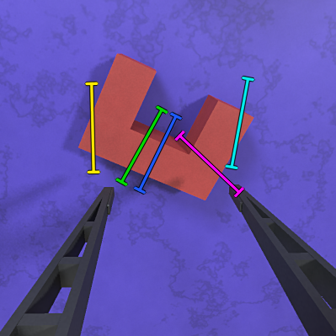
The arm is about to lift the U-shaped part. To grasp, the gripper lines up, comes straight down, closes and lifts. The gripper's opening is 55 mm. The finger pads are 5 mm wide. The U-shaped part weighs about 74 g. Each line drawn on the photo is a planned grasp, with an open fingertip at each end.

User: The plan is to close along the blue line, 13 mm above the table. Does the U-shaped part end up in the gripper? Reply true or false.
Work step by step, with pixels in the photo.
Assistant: Open fingertips: (139, 190) and (175, 116)
Way in: clear.
The fingers overlap it by 10 mm from their tips.
Width at the pads: 22 mm
Once gripped, the pads press on it head-on.
Weight: about 74 g
Center of mass: (160, 133), 14 mm horizontally from the middle of where it's gripped
The pads can hold that.
Answer: true
